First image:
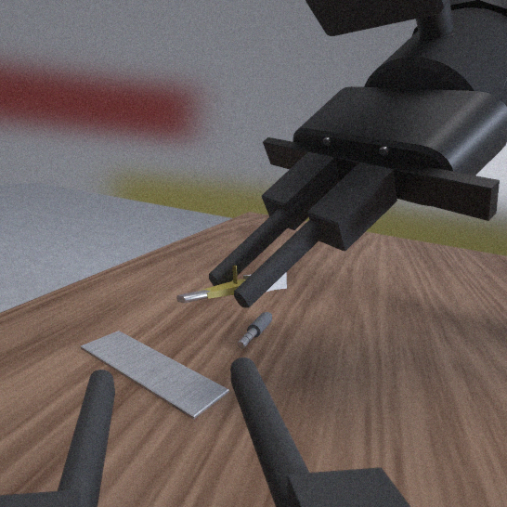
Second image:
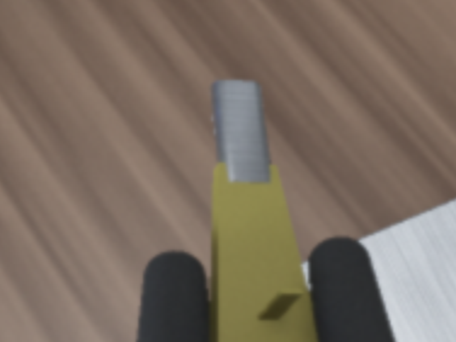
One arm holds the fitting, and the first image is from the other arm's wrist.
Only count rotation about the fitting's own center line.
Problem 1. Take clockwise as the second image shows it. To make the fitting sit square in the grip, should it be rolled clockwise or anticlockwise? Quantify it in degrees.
19° anticlockwise
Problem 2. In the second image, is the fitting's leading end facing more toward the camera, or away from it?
Away
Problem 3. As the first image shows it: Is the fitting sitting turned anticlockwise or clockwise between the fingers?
Anticlockwise
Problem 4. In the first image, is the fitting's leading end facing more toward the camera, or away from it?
Toward
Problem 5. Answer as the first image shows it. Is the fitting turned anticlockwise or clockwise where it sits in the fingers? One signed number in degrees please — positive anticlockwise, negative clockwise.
19
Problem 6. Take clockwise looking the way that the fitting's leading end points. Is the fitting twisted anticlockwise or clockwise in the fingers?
Clockwise
